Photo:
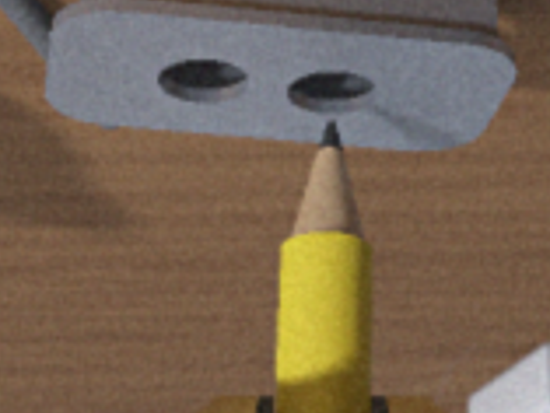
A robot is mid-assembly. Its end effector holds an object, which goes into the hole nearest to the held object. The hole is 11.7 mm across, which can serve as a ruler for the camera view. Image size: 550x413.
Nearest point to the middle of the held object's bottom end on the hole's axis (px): (332, 129)
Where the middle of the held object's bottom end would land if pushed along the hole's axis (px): (331, 85)
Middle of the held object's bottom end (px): (331, 122)
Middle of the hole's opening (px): (332, 93)

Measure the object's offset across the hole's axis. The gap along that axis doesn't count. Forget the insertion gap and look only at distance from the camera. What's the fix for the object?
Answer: Move it away from the camera.
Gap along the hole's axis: 5 mm
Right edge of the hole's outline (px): (378, 93)
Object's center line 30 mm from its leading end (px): (324, 359)

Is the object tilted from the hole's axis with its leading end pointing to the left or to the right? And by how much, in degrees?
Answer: Right, 2 degrees

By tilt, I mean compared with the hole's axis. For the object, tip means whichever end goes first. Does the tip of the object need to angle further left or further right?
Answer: Further left
